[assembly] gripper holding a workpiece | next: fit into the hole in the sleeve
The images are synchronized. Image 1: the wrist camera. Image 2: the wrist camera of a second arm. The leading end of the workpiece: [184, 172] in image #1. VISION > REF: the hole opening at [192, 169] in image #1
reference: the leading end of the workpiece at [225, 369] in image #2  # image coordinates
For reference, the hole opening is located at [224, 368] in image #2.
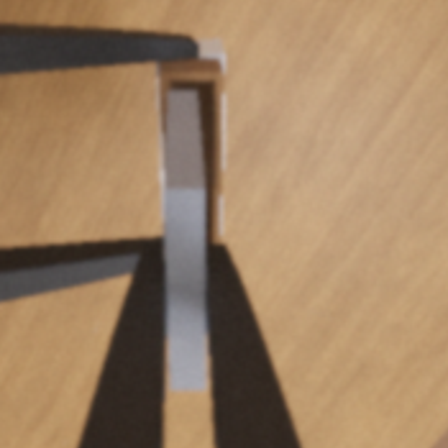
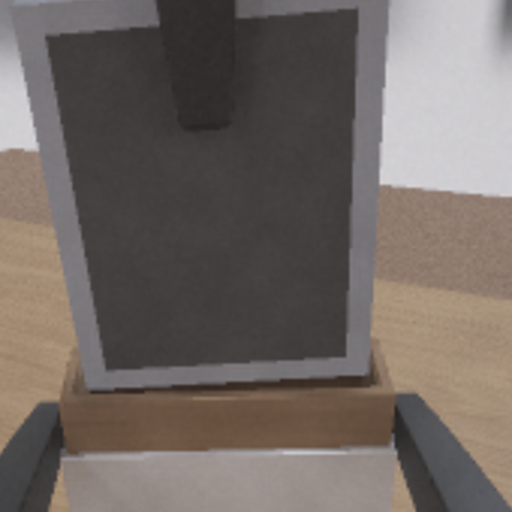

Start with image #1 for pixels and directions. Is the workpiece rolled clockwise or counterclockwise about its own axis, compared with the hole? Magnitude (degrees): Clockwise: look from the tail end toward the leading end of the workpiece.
0 degrees

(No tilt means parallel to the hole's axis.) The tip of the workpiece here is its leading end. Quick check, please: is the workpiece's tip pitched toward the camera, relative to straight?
No

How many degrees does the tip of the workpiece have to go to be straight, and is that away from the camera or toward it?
2°, toward the camera
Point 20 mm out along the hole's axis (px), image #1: [194, 194]
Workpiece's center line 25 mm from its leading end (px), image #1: [184, 203]
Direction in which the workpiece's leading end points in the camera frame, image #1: [-0.01, -0.44, 0.90]
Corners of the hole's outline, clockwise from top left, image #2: [84, 353], [366, 344], [377, 384], [75, 392]
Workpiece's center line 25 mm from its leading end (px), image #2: [218, 270]
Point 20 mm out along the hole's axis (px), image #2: [222, 291]
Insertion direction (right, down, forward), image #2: [0.05, 0.83, 0.56]
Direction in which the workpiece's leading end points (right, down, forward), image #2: [0.09, 0.82, 0.56]
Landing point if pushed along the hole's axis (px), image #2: [225, 376]
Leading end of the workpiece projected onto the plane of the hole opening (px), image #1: [183, 170]

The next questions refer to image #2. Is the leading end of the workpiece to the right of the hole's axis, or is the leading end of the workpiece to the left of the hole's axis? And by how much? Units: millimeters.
0.2 mm right
